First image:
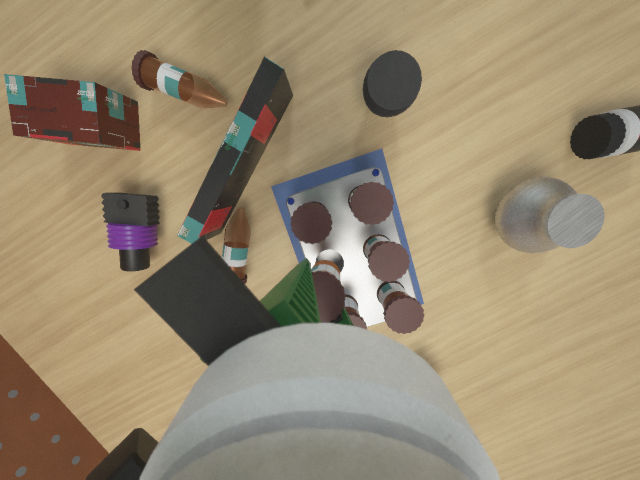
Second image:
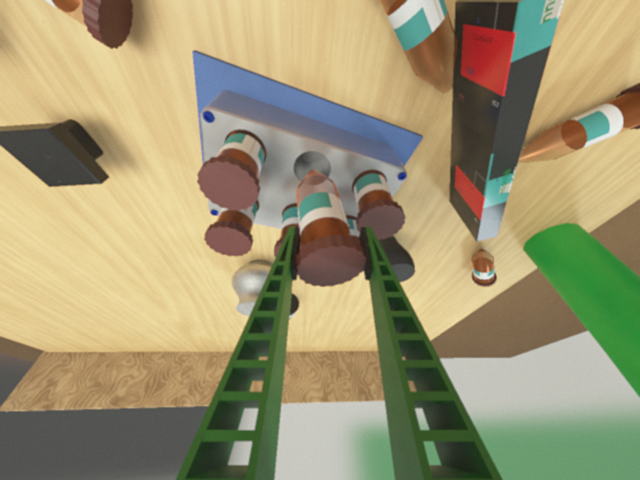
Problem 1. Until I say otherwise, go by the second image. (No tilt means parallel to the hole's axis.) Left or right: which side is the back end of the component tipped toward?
Right

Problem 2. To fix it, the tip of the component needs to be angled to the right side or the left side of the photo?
It needs to be angled to the right side.

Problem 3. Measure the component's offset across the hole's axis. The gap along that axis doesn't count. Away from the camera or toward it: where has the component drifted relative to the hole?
Toward it

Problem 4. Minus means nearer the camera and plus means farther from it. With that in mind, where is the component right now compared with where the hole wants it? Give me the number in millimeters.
-3.3 mm
